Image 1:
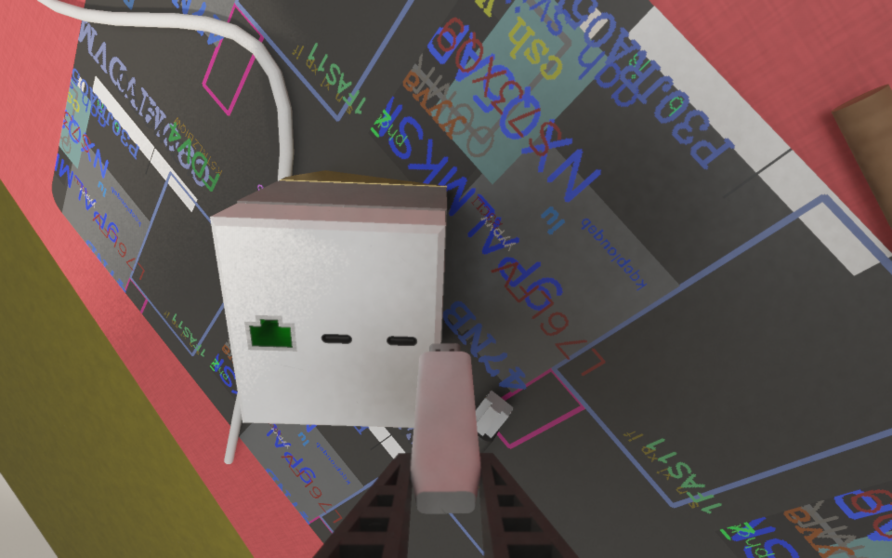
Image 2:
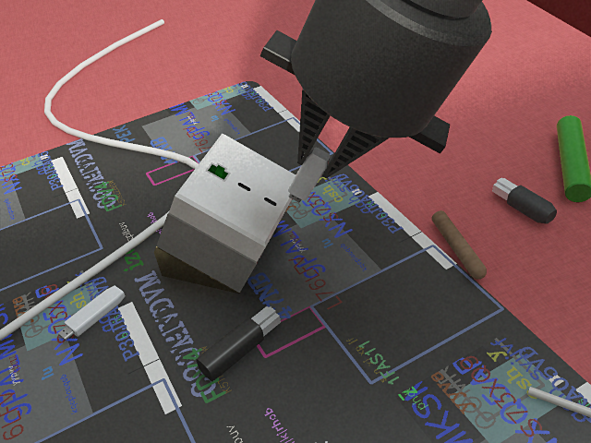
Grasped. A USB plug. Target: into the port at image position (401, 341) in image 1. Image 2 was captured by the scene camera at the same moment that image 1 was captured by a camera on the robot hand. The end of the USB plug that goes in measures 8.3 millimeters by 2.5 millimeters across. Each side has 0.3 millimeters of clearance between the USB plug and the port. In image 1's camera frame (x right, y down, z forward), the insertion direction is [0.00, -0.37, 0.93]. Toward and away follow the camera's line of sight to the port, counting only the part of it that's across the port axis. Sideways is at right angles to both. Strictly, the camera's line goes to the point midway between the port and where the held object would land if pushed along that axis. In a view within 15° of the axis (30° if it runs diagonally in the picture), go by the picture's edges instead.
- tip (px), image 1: [444, 346]
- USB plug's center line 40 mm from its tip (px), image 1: [445, 470]
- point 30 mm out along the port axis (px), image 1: [390, 406]
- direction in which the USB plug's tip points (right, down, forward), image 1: [-0.01, -0.45, 0.89]
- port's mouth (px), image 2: [270, 201]
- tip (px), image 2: [294, 198]
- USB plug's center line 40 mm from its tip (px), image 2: [317, 161]
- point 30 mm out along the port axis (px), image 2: [286, 171]
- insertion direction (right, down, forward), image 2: [-0.35, 0.57, 0.74]
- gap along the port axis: 9.0 mm
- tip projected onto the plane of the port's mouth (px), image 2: [289, 207]
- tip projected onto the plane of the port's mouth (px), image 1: [444, 330]
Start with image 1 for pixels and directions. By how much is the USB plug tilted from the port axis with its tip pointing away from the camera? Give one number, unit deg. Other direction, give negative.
-5
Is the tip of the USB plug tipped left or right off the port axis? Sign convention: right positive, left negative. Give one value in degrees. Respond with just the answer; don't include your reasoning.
-1
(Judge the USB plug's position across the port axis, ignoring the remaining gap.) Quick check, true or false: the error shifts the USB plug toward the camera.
True
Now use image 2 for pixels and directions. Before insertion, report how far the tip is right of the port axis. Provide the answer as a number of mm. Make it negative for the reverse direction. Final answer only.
12.3
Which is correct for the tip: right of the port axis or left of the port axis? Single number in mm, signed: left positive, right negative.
-12.3
